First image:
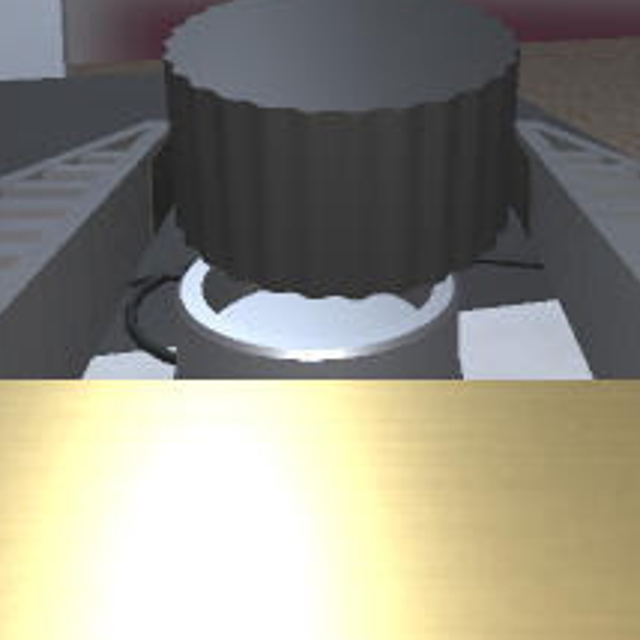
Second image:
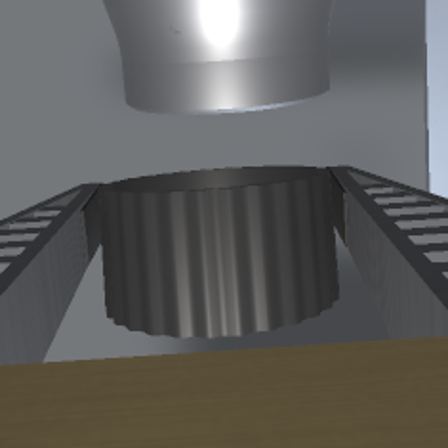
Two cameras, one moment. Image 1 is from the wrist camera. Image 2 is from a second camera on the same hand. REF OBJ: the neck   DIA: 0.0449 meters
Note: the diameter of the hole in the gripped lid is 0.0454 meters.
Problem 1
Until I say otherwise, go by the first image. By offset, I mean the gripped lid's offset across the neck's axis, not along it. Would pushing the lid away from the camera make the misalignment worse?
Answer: No

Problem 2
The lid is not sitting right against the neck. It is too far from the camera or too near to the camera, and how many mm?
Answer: Too near to the camera, by 6.6 mm.

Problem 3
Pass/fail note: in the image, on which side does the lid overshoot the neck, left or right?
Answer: Right

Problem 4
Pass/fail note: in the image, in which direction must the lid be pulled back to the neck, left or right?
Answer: Left

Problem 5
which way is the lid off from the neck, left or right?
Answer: right

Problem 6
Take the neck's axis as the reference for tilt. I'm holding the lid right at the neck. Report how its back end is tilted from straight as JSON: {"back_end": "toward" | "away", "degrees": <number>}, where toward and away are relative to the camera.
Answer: {"back_end": "toward", "degrees": 10}

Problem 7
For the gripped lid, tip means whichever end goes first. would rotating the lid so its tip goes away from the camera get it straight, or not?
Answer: no

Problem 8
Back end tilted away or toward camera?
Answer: toward
